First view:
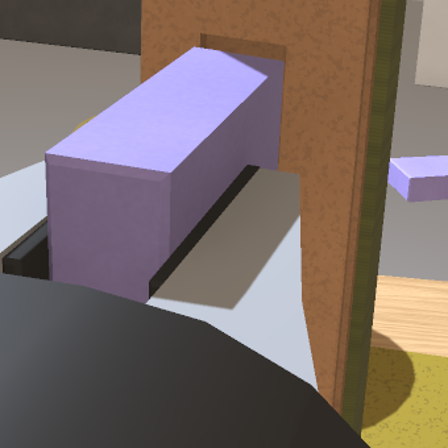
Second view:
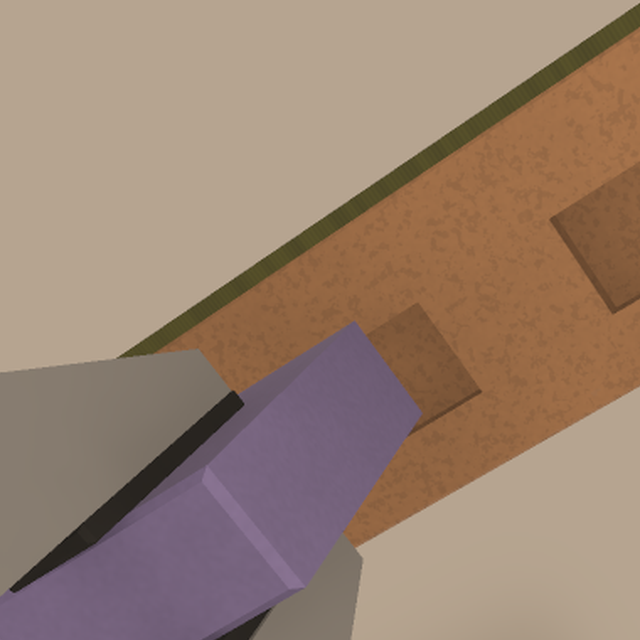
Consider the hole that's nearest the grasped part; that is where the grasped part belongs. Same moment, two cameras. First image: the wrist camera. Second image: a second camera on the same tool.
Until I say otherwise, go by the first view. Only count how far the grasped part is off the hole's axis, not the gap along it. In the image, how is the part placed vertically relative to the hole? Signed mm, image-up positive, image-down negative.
+1.1 mm
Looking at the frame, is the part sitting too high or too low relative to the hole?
Too high
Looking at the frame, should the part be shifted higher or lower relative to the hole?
Lower
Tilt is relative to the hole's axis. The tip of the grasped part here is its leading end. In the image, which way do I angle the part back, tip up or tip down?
Tip down
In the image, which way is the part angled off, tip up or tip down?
Tip up
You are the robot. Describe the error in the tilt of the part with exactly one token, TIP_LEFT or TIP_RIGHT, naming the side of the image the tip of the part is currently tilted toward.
TIP_RIGHT
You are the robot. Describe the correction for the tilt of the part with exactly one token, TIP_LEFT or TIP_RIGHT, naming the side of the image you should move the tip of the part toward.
TIP_LEFT
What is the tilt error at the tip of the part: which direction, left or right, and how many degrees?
Right, 2°
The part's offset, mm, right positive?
3.5 mm
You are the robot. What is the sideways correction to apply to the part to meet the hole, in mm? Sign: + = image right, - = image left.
-3.5 mm
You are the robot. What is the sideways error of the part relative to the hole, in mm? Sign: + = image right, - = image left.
+3.5 mm
